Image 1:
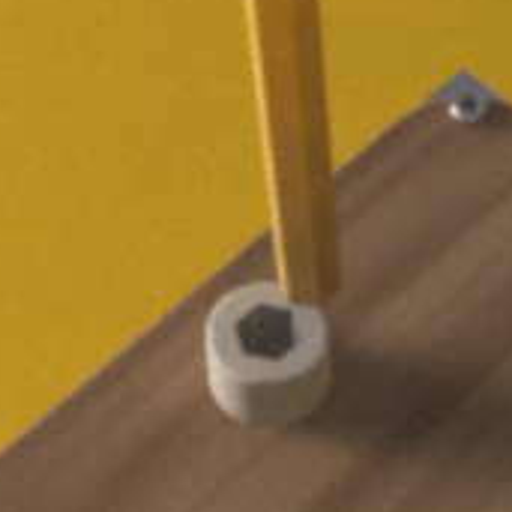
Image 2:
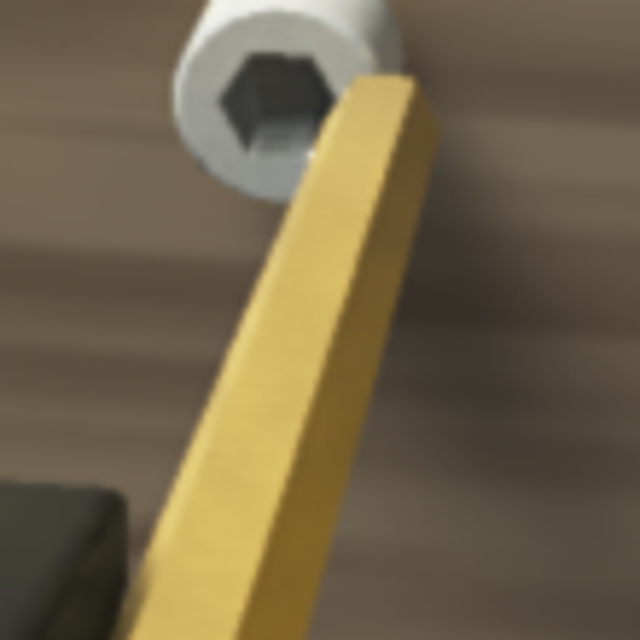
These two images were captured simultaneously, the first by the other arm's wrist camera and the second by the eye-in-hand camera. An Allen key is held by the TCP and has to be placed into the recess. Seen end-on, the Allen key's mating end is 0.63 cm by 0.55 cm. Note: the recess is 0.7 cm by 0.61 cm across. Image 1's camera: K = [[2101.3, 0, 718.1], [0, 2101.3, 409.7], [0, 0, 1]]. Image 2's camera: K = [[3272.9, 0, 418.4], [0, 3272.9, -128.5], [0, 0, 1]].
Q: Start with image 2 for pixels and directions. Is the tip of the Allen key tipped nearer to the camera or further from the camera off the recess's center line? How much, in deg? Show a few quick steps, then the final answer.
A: If it were straight, the Allen key would be seen about 21° from end-on
It's seen about 15° from end-on
Its rear end leans 21 - 15 = 6° nearer to the camera, so its tip points further from the camera
Answer: further, 6°

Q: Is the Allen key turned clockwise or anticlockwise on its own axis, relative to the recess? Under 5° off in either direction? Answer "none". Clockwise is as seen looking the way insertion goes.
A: none

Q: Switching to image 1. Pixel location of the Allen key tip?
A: x=311, y=286

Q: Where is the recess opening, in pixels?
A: x=268, y=331

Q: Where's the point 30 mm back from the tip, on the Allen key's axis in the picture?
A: x=290, y=79

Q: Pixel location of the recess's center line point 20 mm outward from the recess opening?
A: x=264, y=218

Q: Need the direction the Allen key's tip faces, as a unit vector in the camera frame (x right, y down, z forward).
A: [-0.10, 0.55, 0.83]

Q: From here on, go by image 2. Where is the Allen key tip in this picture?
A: x=384, y=123

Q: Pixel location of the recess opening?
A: x=279, y=105

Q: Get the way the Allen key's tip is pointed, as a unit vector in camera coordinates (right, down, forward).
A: [0.07, -0.17, 0.98]

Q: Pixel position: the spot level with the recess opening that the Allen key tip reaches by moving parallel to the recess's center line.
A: x=387, y=113

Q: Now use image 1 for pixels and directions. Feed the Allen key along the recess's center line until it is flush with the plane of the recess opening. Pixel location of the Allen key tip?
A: x=311, y=295

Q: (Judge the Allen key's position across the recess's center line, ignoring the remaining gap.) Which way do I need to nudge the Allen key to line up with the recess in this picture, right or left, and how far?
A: Left, 4.2 mm

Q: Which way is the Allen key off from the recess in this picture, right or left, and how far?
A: Right, 4.2 mm
